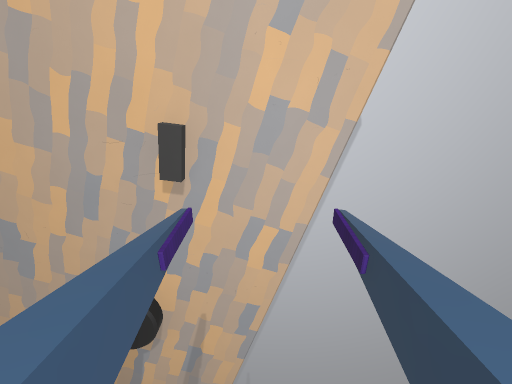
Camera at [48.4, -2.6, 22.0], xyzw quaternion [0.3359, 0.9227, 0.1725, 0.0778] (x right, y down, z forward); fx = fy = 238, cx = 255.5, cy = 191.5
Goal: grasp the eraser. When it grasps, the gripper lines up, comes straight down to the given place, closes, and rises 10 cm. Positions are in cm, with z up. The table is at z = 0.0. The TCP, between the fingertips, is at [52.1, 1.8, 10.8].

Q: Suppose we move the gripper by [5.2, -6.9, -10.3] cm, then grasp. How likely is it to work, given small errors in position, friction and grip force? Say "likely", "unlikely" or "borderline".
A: likely
